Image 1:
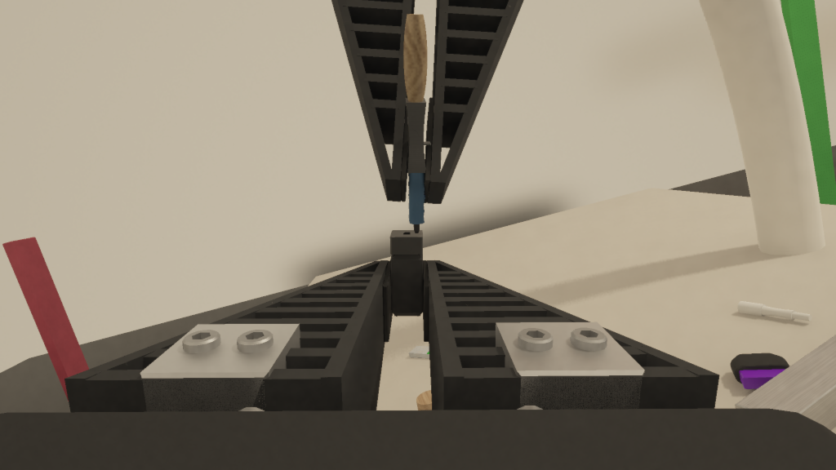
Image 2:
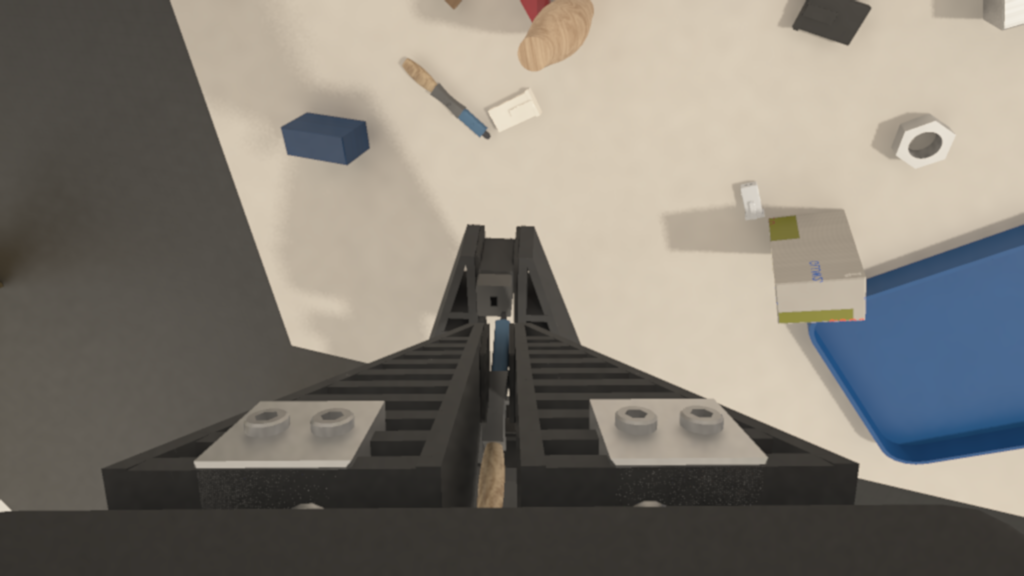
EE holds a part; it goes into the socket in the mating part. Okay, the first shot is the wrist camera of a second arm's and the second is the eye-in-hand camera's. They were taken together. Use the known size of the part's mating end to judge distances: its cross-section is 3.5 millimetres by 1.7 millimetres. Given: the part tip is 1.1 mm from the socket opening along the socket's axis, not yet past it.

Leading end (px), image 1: (416, 232)
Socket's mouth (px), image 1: (406, 233)
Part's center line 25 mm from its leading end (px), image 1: (416, 155)
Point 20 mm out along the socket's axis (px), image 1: (406, 171)
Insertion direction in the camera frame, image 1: [0.00, 0.98, 0.19]
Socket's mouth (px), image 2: (493, 301)
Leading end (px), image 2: (504, 313)
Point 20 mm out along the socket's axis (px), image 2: (487, 349)
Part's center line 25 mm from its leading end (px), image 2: (498, 389)
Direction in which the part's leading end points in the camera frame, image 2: [0.06, -0.82, 0.57]
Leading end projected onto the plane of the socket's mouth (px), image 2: (504, 310)
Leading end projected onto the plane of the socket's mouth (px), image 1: (416, 235)
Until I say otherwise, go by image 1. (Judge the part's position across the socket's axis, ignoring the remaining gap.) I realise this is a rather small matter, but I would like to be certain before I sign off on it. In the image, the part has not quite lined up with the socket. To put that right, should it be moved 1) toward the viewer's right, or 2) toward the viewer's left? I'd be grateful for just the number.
2
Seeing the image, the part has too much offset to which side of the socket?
The right
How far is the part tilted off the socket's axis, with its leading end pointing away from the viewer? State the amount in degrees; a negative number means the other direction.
16
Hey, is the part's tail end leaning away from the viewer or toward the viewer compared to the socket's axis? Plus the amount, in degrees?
16° toward
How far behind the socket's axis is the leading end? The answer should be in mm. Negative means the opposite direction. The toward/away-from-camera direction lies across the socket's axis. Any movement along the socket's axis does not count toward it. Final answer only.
-3.5
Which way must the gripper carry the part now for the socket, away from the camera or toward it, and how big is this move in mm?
Away from the camera, 3.5 mm.
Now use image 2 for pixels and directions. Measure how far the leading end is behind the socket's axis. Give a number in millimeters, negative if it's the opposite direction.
3.1
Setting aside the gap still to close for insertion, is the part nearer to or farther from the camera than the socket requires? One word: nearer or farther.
farther
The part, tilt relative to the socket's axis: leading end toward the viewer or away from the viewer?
Toward
